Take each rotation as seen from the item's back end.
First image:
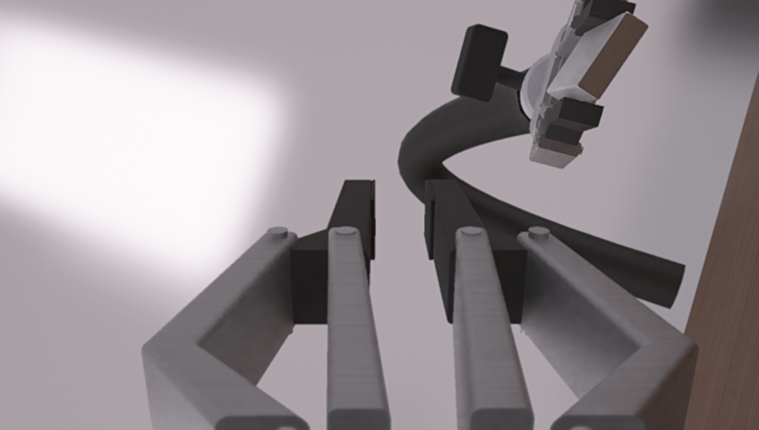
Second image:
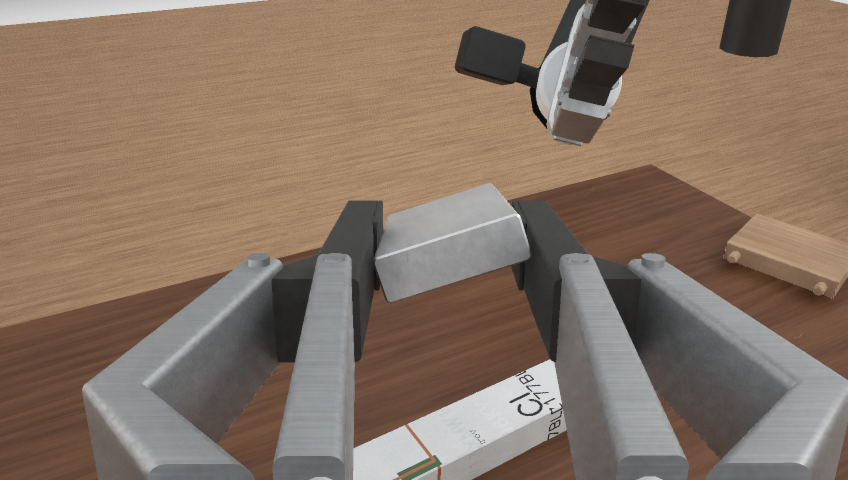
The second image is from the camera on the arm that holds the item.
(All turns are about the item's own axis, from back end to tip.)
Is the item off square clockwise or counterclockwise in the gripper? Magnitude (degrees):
18.0° counterclockwise
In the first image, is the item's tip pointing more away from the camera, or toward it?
toward
